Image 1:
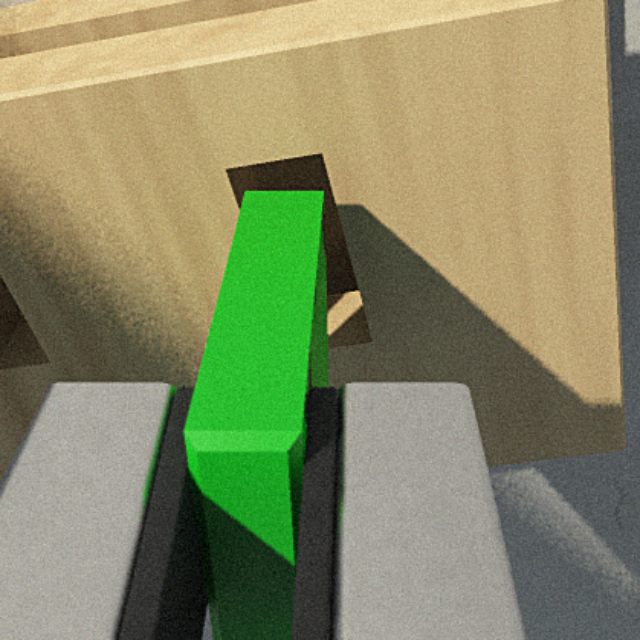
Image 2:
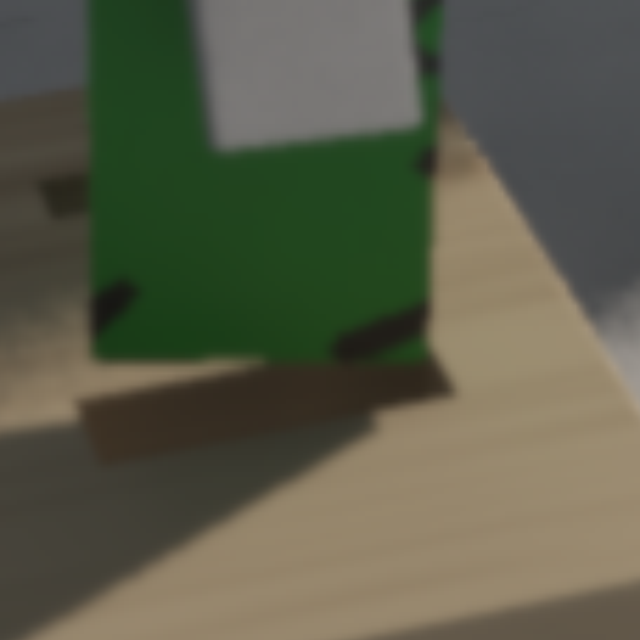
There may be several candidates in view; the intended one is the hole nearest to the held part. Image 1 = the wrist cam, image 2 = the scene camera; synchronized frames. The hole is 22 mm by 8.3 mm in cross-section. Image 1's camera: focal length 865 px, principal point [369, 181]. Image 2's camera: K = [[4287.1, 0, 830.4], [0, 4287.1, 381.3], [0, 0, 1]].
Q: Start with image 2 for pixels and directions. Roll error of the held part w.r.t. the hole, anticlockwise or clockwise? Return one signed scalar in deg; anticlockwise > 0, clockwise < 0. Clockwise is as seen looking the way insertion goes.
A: -11
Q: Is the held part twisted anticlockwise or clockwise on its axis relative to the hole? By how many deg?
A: clockwise, 11°
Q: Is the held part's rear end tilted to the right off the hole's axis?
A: yes
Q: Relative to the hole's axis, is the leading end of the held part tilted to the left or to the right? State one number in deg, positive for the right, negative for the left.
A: -6
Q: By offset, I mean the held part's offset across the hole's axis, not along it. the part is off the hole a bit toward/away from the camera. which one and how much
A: away, 1 mm
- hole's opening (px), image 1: [304, 261]
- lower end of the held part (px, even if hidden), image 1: [290, 287]
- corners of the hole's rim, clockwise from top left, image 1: [225, 169], [322, 152], [372, 342], [289, 353]
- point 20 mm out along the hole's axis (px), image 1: [286, 443]
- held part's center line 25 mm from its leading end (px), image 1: [258, 526]
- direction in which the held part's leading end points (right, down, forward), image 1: [0.00, -0.48, 0.88]
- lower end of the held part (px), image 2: [258, 343]
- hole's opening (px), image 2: [266, 398]
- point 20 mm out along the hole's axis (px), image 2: [236, 103]
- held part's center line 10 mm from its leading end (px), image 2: [261, 196]
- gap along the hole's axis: 3 mm
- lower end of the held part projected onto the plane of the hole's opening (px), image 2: [263, 390]
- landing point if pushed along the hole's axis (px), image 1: [293, 263]
